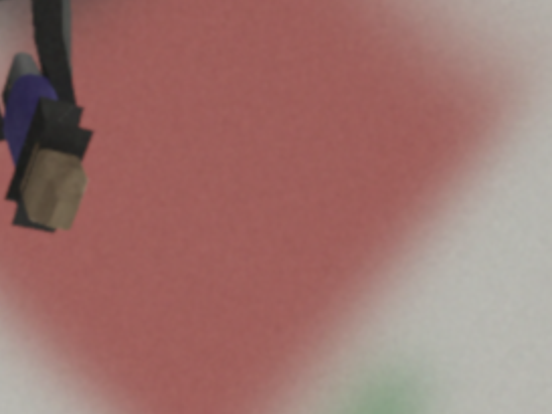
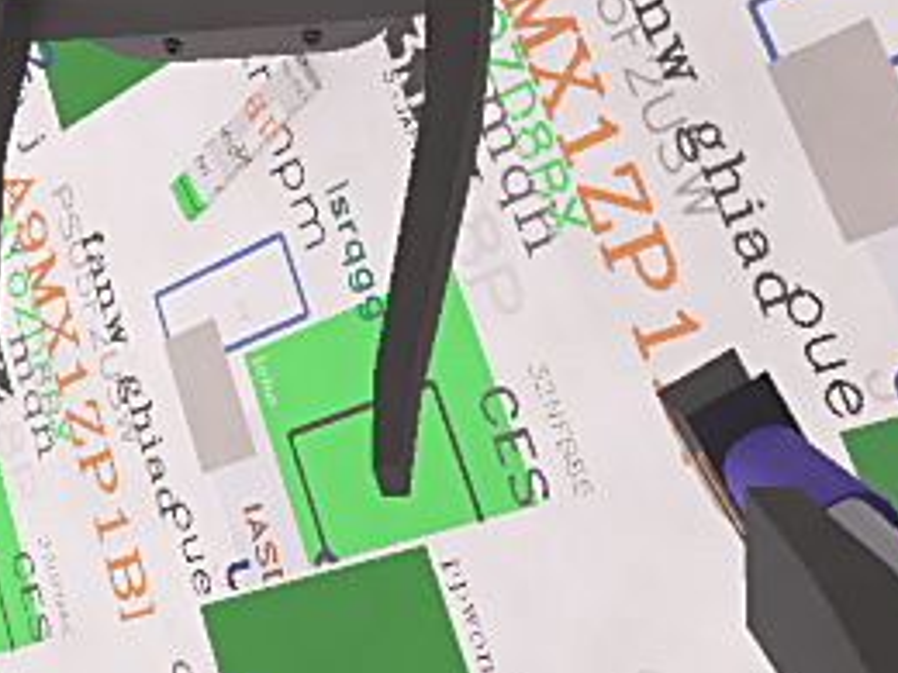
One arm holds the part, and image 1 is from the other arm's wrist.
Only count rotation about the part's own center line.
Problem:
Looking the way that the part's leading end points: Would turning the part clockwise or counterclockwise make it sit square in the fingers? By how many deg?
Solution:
clockwise, 30°
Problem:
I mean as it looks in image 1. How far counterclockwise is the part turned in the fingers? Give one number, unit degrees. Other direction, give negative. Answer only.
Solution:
-30
